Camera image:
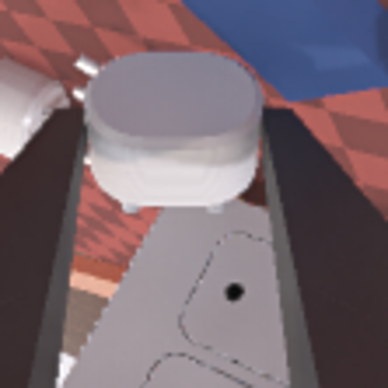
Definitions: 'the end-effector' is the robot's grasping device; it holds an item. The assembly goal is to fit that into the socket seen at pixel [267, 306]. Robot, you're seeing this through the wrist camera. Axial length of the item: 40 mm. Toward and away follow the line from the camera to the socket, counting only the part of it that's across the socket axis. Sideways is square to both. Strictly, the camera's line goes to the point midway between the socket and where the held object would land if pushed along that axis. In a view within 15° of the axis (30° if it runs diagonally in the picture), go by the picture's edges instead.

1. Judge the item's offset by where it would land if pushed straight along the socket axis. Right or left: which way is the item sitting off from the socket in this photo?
left

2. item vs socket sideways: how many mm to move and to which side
9 mm, right

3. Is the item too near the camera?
No

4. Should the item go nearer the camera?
Yes

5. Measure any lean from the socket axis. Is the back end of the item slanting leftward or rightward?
It slants rightward.

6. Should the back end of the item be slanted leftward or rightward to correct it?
It should be slanted leftward.

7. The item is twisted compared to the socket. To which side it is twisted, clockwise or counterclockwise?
Counterclockwise
